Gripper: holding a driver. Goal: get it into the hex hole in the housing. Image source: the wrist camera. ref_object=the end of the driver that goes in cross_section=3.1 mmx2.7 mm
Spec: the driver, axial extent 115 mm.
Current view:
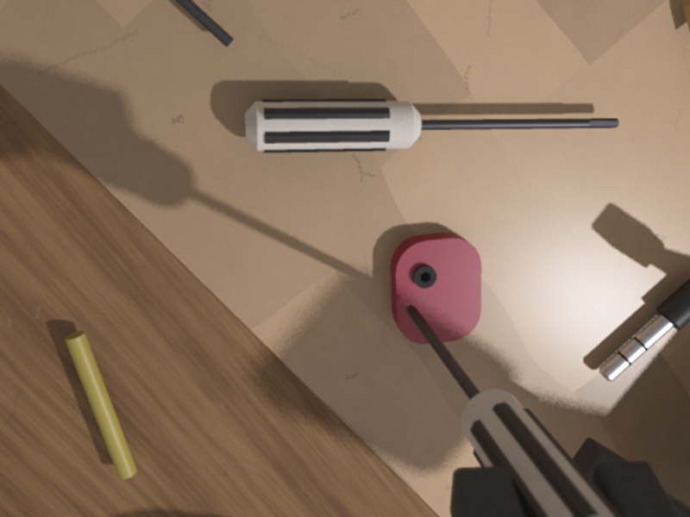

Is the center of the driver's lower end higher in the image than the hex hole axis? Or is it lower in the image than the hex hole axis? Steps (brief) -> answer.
Leading end at (410,309), hex hole at (425,277)
Gap along the axis ≈ 2.9 mm
Pushed straight in, it lands at (408,305)
Its miss has a component of 27.4 px down in the image
Scale that way ≈ 2.99 px/mm
Offset = 27.4 / 2.99 = 9.2 mm
Answer: lower
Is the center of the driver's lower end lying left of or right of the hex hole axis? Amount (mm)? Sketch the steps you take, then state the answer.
Leading end at (410,309), hex hole at (425,277)
Gap along the axis ≈ 2.9 mm
Pushed straight in, it lands at (408,305)
Its miss has a component of 16.4 px left
Scale that way ≈ 3.07 px/mm
Offset = 16.4 / 3.07 = 5.3 mm
Answer: left, 5.3 mm
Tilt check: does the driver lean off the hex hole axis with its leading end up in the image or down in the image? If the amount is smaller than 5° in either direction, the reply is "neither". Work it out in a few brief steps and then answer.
Leading end at (410,309)
50 mm back along its center line: (464,381)
If it were straight, that would be at (464,381)
The difference has a component of 0.0 px up in the image
At about 3.72 px/mm, that's 0.0 / 3.72 = 0.0 mm
Its rear end leans asin(0.0 / 50) = 0° that way
Answer: neither
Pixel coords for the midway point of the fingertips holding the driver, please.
(547,486)
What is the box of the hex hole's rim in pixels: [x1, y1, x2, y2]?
[420, 272, 430, 282]
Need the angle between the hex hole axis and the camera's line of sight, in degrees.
25°
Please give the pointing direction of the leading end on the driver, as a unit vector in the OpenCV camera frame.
[-0.17, -0.28, 0.94]
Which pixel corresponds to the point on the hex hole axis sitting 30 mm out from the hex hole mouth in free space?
(456,311)
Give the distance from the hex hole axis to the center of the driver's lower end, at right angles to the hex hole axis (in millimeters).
10.6 mm
